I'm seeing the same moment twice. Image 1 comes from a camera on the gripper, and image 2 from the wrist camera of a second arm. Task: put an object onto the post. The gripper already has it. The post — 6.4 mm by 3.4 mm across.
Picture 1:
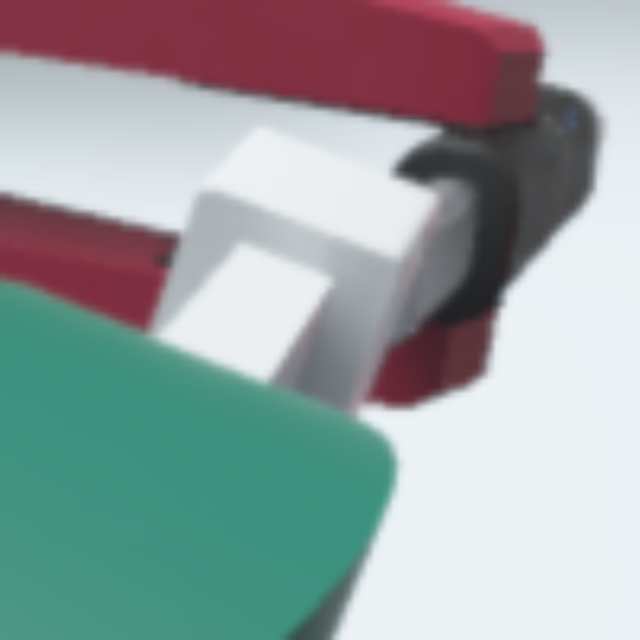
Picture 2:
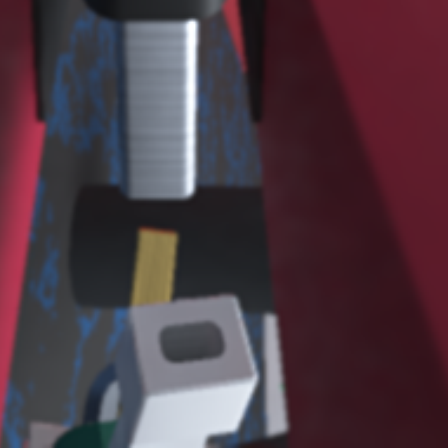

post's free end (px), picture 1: (385, 282)
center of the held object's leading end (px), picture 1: (305, 279)
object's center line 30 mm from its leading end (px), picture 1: (112, 552)
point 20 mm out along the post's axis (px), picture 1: (314, 339)
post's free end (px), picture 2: (157, 180)
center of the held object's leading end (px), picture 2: (192, 341)
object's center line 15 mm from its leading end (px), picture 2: (164, 421)
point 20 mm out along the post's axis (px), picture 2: (158, 314)
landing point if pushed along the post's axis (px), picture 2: (195, 181)
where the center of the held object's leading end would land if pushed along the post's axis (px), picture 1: (393, 218)
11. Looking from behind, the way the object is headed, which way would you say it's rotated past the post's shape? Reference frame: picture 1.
Clockwise.
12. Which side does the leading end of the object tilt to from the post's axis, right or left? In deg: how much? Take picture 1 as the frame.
right, 1°
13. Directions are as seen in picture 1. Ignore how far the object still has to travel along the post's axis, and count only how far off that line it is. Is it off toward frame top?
Yes
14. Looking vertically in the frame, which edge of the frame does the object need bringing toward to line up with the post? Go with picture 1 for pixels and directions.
The bottom edge
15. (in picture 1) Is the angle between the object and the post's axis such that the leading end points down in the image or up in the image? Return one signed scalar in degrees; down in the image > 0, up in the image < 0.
-11
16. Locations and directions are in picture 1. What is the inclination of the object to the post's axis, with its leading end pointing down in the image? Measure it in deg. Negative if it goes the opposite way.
-11
